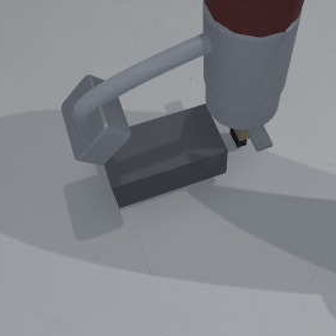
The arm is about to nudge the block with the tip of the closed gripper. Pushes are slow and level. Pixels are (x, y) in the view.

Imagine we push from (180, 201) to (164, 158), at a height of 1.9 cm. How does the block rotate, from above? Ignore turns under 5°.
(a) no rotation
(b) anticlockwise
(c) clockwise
a
